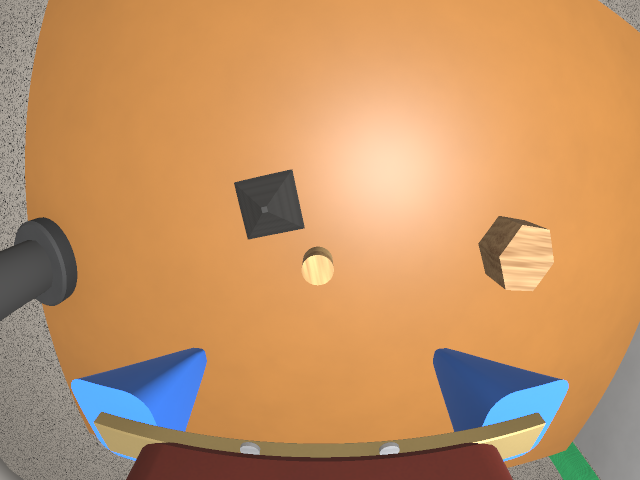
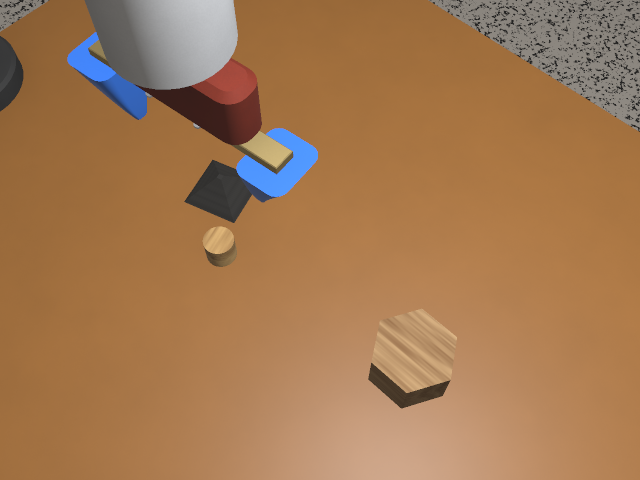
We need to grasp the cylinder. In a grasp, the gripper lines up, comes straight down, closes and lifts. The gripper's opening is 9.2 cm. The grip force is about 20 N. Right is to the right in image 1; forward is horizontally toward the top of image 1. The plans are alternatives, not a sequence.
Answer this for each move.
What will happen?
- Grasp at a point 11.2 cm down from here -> It's held firmly, and lifts cleanly.
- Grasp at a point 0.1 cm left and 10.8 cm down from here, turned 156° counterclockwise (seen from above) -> It's held firmly, and lifts cleanly.
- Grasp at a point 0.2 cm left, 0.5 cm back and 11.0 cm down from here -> It's held firmly, and lifts cleanly.
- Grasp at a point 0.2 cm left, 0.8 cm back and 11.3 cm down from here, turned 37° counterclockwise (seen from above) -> It's held firmly, and lifts cleanly.
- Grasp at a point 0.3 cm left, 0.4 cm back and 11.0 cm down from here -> It's held firmly, and lifts cleanly.
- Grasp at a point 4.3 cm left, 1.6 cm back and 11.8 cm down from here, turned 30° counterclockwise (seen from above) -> A finger hits the cylinder on the way in.
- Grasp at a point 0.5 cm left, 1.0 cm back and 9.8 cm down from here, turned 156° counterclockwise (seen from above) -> The fingers miss it, and close on air.
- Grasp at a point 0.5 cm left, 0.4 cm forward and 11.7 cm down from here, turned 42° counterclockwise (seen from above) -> It's held firmly, and lifts cleanly.
